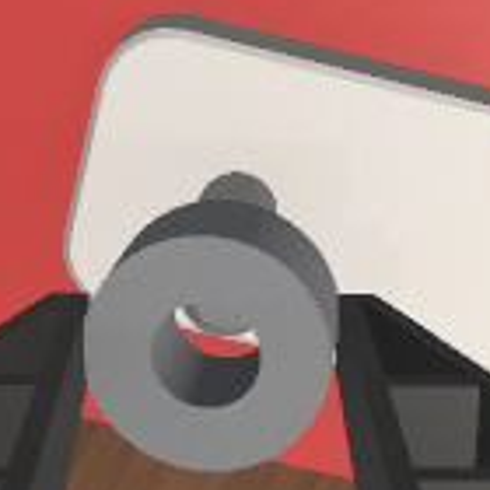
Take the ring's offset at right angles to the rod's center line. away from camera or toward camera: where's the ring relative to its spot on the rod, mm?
away from camera, 0.7 mm
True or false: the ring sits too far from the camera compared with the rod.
True
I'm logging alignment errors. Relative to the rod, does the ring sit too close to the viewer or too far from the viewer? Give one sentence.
It sits too far from the viewer.
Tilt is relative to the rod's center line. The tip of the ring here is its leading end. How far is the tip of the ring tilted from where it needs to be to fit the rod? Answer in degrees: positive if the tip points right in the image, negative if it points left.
+5.8°
